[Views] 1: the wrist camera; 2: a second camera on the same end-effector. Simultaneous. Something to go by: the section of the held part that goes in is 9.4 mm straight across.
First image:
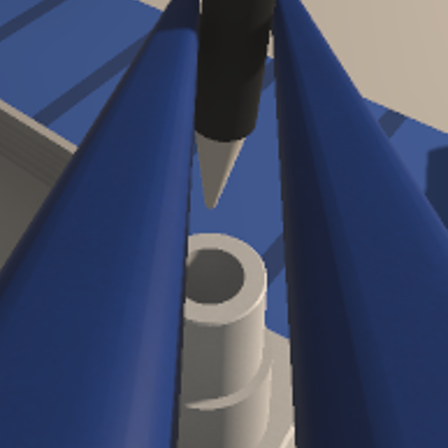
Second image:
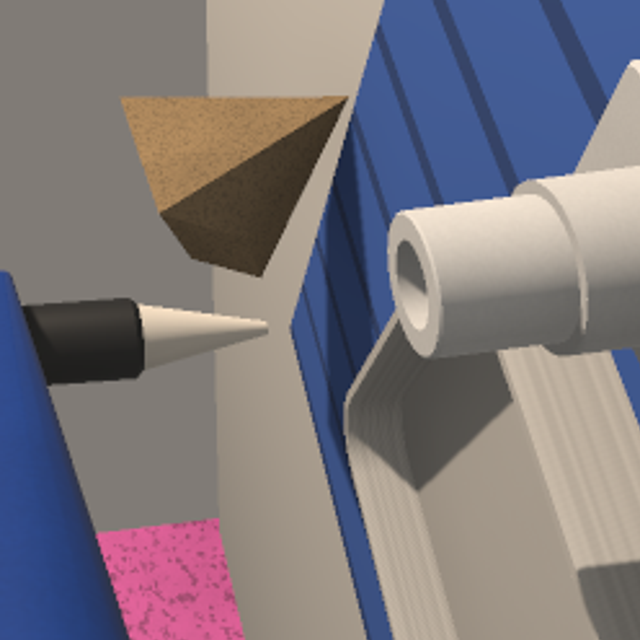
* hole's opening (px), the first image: (209, 275)
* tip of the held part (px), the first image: (210, 204)
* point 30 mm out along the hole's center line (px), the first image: (213, 149)
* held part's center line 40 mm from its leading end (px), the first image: (236, 14)
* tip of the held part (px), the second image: (266, 328)
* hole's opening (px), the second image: (411, 284)
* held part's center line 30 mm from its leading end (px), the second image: (58, 343)
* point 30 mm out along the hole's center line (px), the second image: (209, 311)
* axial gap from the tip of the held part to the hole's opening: 22.9 mm
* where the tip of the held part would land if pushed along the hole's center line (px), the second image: (426, 307)
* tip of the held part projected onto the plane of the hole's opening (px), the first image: (207, 301)

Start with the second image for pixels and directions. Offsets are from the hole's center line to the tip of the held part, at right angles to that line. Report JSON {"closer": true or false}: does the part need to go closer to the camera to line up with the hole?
{"closer": false}

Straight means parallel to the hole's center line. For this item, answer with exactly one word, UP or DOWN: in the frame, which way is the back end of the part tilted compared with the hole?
UP

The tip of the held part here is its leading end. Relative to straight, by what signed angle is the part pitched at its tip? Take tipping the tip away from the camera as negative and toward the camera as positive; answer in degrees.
-3.8°

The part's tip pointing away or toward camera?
away
